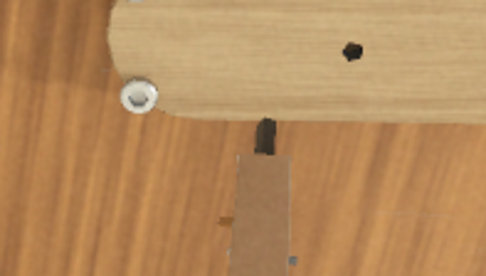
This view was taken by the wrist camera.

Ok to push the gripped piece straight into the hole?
No. Tilt the gripped piece's tail end 3 degrees right and 9 degrees to the near side, pivoting on its tip. Move the gripped piece 15.5 mm right and 1.8 mm to the near side. Then slide it straight in.
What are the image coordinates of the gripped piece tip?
(267,123)
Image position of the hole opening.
(352,51)
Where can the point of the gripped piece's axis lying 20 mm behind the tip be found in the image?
(262,207)
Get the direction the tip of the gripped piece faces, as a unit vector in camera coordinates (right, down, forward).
[0.01, -0.55, 0.84]
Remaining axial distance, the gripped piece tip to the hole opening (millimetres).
20.4 mm
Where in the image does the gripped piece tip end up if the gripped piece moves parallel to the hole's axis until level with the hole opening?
(267,67)
